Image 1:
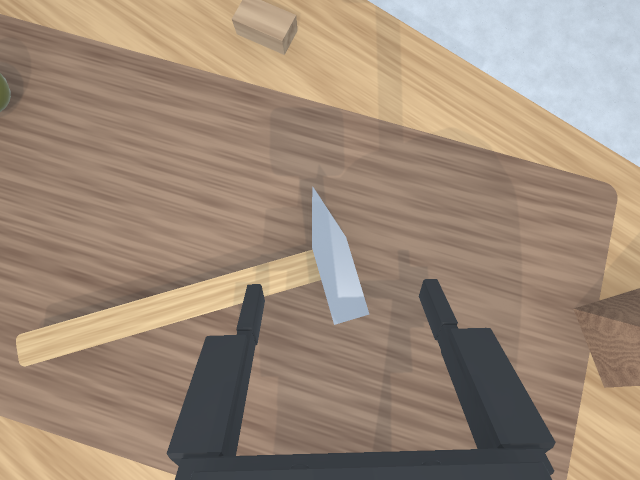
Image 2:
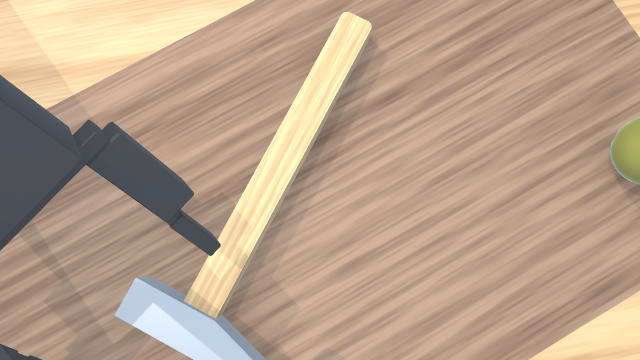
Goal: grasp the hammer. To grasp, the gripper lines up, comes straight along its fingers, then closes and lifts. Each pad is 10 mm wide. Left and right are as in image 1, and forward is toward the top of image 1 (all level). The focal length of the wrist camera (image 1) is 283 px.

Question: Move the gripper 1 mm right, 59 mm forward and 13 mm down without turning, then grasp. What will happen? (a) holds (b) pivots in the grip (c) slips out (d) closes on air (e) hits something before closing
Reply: c

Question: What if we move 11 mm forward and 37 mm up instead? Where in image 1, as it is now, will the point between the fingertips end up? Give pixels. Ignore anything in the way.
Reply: (348, 265)

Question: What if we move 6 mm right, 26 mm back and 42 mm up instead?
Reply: (370, 376)

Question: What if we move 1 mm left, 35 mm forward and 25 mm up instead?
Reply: (341, 209)

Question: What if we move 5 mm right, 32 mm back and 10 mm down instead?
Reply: (350, 351)
